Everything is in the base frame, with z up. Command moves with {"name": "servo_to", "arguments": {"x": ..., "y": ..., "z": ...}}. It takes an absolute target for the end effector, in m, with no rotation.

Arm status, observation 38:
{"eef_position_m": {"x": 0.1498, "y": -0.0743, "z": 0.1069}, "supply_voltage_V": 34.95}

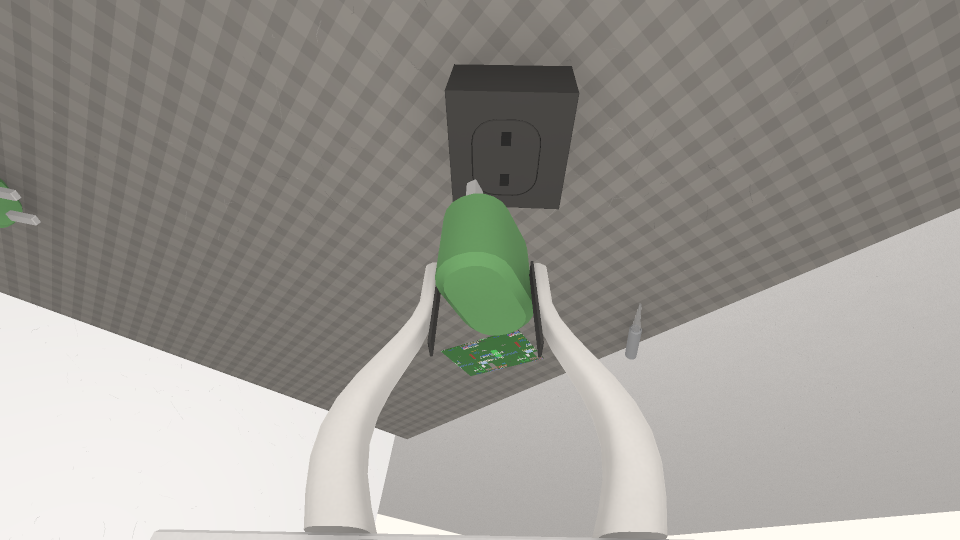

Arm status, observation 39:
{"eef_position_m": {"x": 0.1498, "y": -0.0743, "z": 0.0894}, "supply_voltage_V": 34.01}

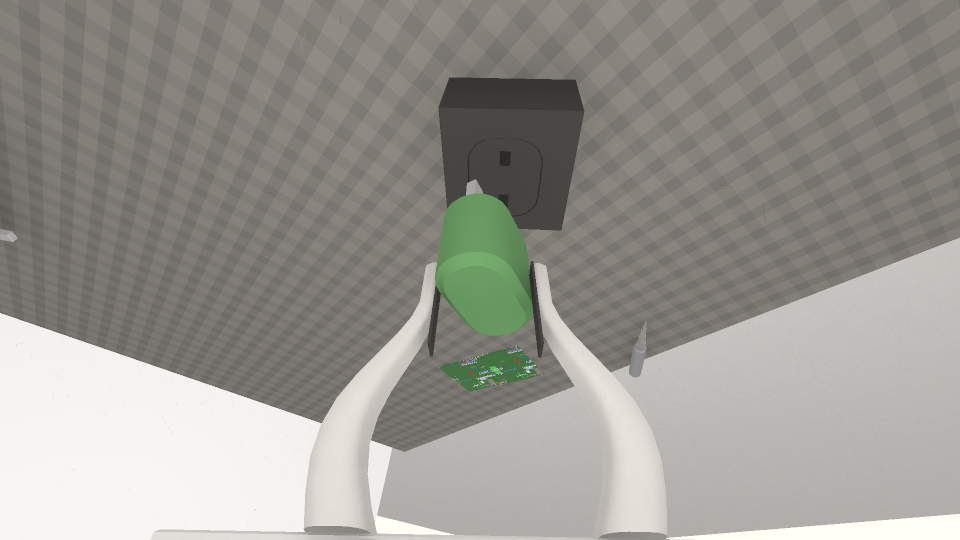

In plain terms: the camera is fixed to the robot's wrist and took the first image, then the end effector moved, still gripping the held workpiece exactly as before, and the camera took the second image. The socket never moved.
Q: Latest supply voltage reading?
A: 34.01 V

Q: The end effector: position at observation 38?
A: {"x": 0.1498, "y": -0.0743, "z": 0.1069}

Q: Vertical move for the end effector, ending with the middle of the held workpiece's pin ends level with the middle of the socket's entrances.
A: {"name": "servo_to", "arguments": {"x": 0.1498, "y": -0.0743, "z": 0.0709}}

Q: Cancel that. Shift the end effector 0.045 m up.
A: {"name": "servo_to", "arguments": {"x": 0.1498, "y": -0.0743, "z": 0.1344}}
